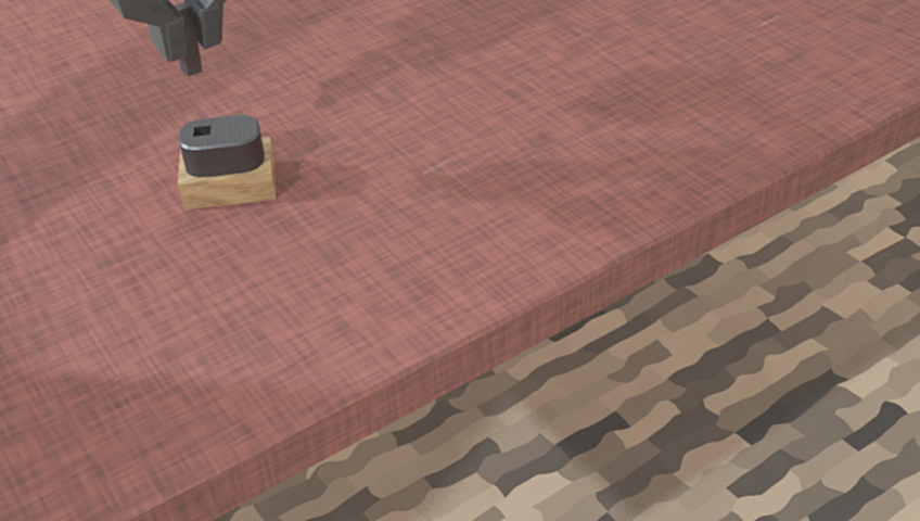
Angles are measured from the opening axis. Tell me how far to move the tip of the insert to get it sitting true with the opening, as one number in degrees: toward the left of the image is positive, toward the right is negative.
-2.8°
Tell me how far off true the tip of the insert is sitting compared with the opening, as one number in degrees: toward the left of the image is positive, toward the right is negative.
2.8°
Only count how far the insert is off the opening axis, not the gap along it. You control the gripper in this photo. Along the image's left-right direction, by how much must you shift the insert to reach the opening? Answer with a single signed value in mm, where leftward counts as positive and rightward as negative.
+1.6 mm
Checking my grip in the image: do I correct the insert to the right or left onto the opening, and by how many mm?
Left, 1.6 mm
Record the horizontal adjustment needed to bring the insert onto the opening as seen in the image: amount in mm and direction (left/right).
1.6 mm left
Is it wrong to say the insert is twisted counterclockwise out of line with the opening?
No
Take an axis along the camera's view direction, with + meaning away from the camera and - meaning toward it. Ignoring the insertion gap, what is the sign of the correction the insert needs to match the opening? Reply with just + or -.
+
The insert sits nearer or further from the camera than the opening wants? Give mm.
Nearer, 2.2 mm.
